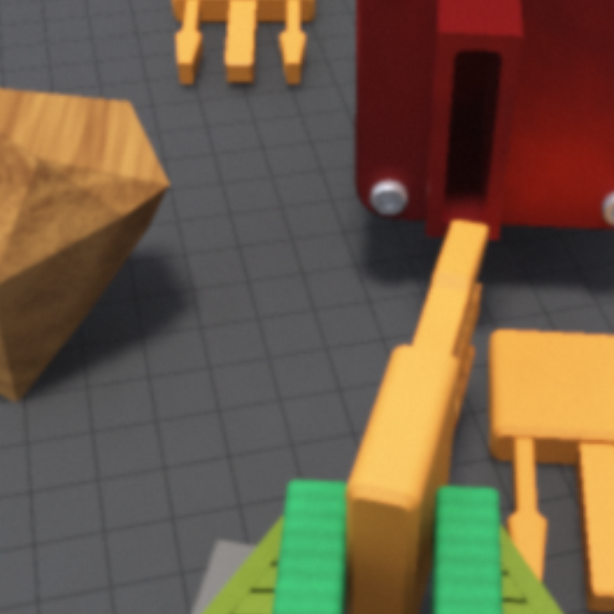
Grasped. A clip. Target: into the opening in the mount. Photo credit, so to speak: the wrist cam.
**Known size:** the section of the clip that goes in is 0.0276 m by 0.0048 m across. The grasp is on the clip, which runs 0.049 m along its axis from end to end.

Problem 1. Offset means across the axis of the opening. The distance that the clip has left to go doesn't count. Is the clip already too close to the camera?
No
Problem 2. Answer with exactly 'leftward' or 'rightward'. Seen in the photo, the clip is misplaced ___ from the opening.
leftward
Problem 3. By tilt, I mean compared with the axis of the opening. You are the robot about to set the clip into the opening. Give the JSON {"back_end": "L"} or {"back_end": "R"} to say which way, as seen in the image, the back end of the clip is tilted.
{"back_end": "L"}
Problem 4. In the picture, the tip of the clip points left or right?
right
